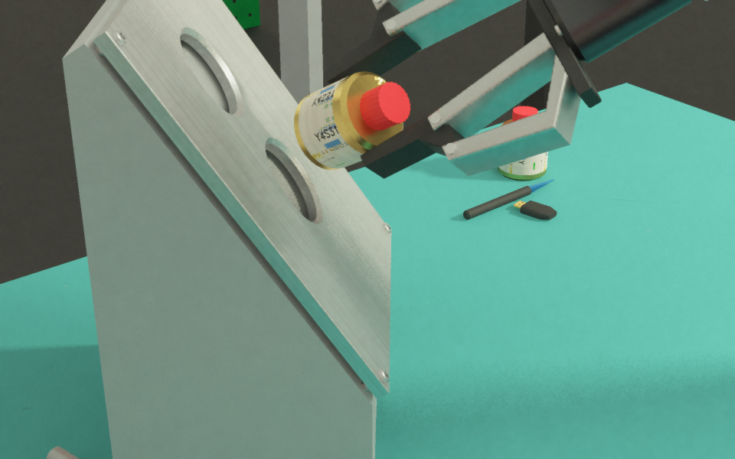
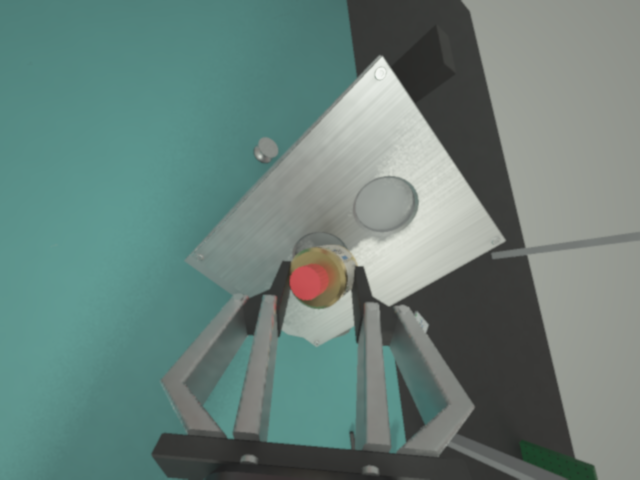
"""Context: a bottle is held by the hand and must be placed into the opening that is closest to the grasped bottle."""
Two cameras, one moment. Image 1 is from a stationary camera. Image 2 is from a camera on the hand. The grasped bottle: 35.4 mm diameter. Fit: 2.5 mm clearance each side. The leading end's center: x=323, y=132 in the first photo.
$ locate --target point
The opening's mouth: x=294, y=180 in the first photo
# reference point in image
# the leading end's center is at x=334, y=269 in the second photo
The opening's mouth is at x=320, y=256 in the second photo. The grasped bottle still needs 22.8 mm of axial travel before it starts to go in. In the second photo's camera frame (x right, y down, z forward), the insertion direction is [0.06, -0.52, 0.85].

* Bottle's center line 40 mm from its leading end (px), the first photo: x=382, y=107
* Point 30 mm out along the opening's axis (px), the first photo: x=350, y=146
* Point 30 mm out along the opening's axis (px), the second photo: x=318, y=281
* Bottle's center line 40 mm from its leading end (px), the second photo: x=310, y=280
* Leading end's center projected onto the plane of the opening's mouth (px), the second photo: x=334, y=252
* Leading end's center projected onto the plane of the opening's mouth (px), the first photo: x=281, y=158
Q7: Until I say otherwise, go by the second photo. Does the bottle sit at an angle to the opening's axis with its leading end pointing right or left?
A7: Right
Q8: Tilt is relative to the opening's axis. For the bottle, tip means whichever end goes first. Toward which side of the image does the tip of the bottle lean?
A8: Right
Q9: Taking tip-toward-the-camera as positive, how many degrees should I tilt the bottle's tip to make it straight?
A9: 27 degrees
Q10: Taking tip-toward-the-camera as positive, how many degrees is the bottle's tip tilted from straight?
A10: -27 degrees
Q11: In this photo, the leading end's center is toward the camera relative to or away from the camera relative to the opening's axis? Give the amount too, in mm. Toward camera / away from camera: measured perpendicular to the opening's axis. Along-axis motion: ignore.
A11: Toward, 5.0 mm
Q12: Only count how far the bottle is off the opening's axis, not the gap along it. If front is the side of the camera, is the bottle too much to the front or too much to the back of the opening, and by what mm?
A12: Too much to the front, 5.0 mm.
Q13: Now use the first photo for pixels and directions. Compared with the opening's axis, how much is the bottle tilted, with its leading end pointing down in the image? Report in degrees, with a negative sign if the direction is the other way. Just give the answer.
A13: -6
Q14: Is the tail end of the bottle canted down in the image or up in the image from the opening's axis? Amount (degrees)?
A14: Down, 6 degrees
